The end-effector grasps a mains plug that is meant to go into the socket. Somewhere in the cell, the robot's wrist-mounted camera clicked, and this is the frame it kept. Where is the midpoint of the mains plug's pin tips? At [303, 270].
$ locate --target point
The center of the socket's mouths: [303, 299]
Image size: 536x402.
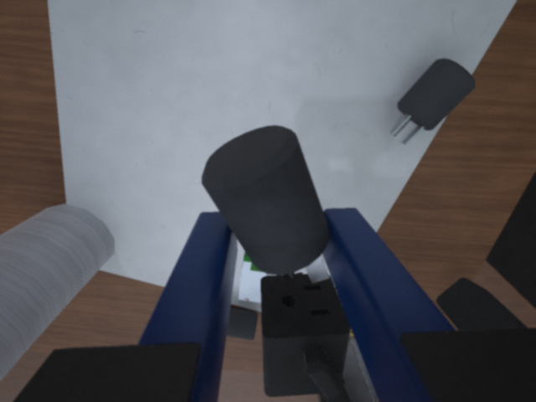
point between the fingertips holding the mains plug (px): [278, 229]
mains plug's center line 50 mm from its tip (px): [249, 157]
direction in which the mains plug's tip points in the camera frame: [0.37, 0.76, 0.53]
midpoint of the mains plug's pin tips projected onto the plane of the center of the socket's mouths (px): [302, 297]
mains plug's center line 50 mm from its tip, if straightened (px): [311, 135]
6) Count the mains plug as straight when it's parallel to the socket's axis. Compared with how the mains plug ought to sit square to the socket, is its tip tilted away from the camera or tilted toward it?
Away from the camera
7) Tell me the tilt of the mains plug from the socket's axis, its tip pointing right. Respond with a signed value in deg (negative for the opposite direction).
19
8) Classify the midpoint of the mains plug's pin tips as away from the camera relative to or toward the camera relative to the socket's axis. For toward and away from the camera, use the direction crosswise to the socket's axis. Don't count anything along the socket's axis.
away
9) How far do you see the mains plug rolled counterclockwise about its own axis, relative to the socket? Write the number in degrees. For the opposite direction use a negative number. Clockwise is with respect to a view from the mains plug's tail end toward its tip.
-1
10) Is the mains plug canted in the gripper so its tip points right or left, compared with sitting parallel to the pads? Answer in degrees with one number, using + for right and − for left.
21
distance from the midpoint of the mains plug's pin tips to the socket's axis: 1.1 mm
